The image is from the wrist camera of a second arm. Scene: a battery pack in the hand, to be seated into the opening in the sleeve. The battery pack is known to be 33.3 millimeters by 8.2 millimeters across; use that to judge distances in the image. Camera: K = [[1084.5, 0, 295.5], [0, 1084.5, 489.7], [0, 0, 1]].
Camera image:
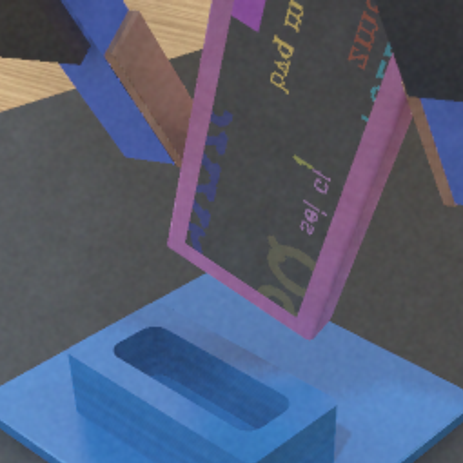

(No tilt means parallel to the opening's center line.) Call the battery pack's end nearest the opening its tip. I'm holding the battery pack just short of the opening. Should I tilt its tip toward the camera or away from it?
Toward the camera.
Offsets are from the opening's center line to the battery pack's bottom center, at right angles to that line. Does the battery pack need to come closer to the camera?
Yes.
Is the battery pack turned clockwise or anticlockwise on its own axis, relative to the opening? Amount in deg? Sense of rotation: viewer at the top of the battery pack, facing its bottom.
anticlockwise, 11 deg
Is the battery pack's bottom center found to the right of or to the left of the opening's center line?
right
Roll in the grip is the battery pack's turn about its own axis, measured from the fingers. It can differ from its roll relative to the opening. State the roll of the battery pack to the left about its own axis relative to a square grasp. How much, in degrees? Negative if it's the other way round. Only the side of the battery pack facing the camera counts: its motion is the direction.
4
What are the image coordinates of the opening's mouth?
(199, 375)
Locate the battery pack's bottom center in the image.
(247, 284)
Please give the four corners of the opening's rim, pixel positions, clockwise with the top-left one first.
(105, 350), (154, 322), (297, 402), (249, 436)
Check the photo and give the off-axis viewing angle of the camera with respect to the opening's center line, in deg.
53 deg
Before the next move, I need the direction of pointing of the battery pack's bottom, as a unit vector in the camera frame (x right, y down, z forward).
[-0.22, 0.49, 0.85]
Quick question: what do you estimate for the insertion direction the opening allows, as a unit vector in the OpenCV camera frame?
[-0.02, 0.73, 0.68]
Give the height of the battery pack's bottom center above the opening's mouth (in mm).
11.9 mm
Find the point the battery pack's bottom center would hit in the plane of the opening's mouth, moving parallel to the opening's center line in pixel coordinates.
(248, 337)
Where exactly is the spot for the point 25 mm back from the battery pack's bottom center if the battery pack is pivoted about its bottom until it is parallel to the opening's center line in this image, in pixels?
(246, 160)
